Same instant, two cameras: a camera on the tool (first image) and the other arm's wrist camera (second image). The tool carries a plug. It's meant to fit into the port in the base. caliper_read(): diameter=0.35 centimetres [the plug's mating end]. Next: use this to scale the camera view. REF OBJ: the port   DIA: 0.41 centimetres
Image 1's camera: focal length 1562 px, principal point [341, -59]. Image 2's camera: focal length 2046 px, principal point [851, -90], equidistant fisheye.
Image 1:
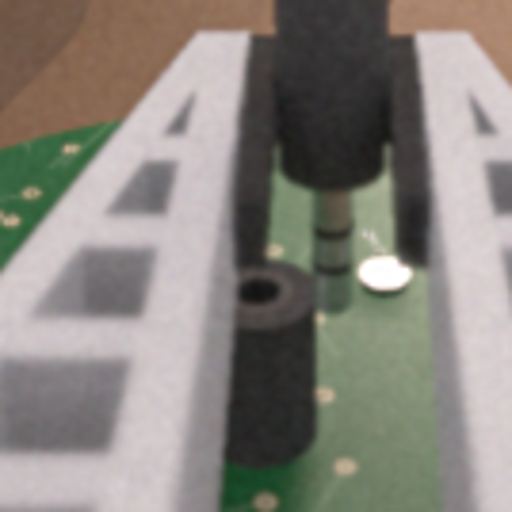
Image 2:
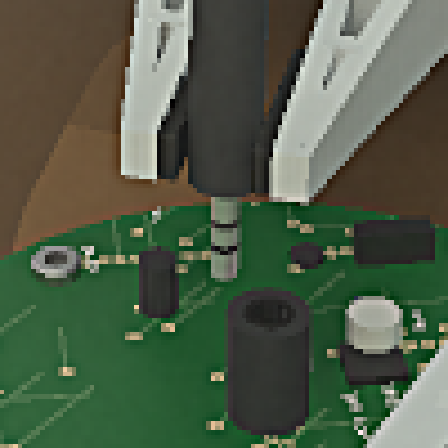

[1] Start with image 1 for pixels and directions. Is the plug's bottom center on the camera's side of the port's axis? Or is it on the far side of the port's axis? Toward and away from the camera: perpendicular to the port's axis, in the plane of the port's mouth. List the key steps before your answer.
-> Image 1: bottom at [333, 306], port at [258, 292]
Image 2: bottom at [224, 274], port at [269, 312]
Let g be the gap along the axis, d the offset away from image 1's camera, and s the offset to the right in image 1
s ≈ 6.3 mm
In image 1 it looks -1.4 mm out along the axis: 0.81 g + 0.59 d - 0.02 s = -1.4
In image 2 it looks 4.4 mm out along the axis: 0.8 g - 0.59 d + 0.09 s = 4.4
Solving: g = 1.6 mm, d = -4.3 mm
=> Camera's side
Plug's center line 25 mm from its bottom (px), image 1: [332, 40]
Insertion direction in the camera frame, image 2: [-0.17, 0.90, 0.40]
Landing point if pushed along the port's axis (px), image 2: [224, 285]
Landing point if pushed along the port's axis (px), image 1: [333, 321]
